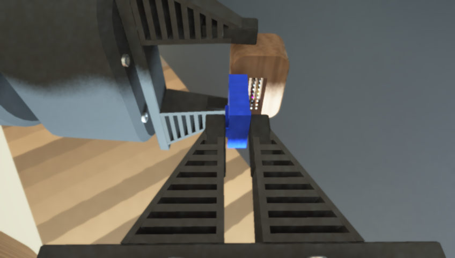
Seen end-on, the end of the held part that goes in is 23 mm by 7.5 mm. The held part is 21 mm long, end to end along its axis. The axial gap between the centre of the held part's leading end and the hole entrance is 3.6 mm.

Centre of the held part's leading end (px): (236, 92)
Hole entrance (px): (255, 97)
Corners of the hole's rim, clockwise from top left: (249, 78), (267, 78), (261, 114), (245, 114)
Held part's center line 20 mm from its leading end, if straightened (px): (238, 126)
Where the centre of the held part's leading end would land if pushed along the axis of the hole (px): (236, 86)
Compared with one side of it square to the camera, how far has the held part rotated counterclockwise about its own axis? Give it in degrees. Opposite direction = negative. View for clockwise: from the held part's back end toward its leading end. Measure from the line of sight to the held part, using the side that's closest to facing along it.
-4
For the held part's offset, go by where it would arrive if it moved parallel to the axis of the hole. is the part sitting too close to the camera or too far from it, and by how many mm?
too close to the camera, 7.8 mm
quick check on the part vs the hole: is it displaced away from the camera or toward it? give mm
toward the camera, 7.8 mm
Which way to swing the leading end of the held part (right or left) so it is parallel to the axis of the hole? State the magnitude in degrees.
Left, 1 deg
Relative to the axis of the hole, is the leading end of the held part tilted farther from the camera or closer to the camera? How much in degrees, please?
Closer, 7 deg
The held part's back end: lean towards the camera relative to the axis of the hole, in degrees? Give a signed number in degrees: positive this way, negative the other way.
-7
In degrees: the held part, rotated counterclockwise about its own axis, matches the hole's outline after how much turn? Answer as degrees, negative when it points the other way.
0
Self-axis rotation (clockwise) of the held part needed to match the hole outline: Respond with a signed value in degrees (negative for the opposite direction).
0
